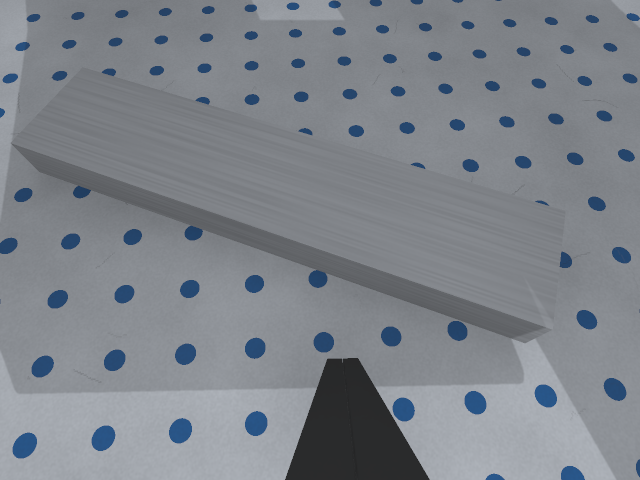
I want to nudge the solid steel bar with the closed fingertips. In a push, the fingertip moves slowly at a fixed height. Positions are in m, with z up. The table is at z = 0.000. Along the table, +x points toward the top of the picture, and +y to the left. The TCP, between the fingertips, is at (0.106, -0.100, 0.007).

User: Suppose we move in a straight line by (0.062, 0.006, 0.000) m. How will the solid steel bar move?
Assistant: It slides, and turns counterclockwise by about 20° (seen from above).

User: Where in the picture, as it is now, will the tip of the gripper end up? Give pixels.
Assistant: (318, 169)

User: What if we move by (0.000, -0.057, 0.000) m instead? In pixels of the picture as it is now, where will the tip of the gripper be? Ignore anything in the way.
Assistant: (569, 370)

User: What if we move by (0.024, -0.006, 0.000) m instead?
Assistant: (360, 281)

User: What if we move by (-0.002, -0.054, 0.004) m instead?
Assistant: (569, 376)

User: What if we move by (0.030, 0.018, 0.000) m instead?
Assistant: (276, 260)
